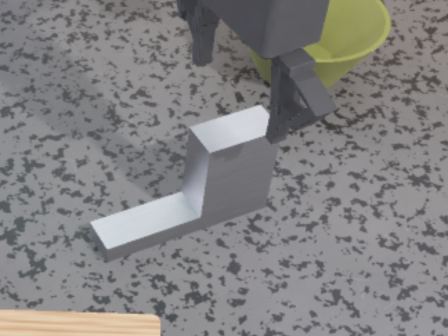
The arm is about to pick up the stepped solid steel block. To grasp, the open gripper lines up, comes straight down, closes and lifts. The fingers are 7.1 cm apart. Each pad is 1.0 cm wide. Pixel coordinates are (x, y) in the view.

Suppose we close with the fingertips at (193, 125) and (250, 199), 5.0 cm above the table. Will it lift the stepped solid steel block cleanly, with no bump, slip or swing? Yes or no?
Yes
